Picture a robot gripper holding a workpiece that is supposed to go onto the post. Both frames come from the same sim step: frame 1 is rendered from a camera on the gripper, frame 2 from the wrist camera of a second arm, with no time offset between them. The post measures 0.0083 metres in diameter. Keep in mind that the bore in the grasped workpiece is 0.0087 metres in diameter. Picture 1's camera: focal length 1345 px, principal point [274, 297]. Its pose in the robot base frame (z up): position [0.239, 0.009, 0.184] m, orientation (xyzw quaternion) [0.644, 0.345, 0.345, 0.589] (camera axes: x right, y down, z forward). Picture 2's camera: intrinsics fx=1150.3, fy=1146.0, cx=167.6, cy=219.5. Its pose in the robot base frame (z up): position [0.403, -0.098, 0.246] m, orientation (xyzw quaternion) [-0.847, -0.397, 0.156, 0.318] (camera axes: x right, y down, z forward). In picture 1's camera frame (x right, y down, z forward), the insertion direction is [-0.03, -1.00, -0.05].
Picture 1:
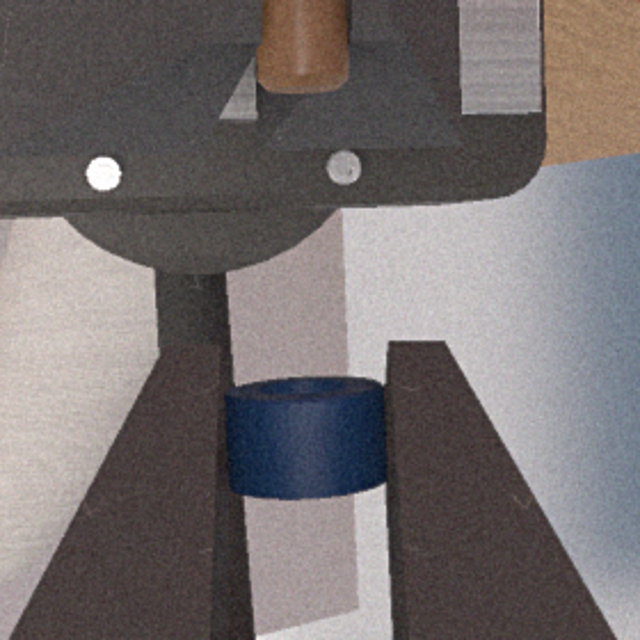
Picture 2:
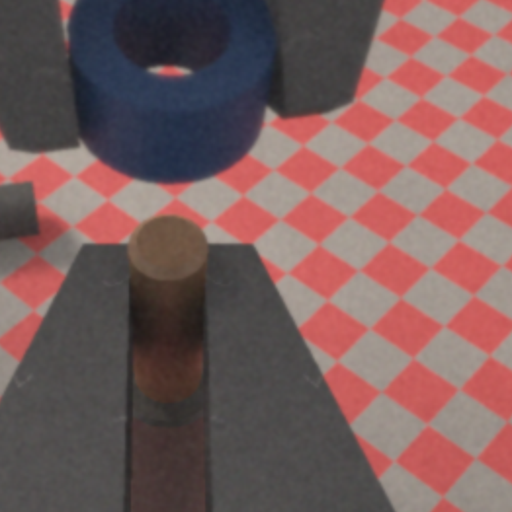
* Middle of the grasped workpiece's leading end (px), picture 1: [303, 387]
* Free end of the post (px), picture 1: [303, 89]
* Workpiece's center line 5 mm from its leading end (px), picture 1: [306, 438]
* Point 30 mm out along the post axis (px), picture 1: [314, 418]
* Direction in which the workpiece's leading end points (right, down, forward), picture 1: [-0.06, -0.99, -0.08]
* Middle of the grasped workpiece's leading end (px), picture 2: [168, 108]
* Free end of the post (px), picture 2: [168, 241]
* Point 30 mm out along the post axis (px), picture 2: [168, 35]
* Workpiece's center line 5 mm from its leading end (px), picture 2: [170, 66]
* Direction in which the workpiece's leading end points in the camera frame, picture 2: [-0.03, 0.55, 0.83]
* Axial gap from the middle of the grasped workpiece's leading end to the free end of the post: 27.7 mm
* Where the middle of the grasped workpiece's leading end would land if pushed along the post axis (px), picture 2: [168, 289]
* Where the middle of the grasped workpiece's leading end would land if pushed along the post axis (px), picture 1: [293, 96]

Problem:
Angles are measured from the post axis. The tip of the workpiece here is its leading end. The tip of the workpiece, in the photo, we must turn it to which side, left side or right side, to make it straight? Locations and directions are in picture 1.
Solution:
right

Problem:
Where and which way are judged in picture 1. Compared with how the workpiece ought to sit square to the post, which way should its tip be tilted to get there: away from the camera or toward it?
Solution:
Away from the camera

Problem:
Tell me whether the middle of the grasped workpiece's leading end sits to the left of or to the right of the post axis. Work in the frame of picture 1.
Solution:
Left

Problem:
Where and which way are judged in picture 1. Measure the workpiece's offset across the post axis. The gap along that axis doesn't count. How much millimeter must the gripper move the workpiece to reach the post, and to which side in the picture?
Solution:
0.9 mm to the right

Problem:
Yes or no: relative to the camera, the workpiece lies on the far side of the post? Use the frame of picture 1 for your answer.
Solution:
Yes

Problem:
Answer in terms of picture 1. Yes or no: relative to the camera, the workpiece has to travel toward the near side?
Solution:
Yes
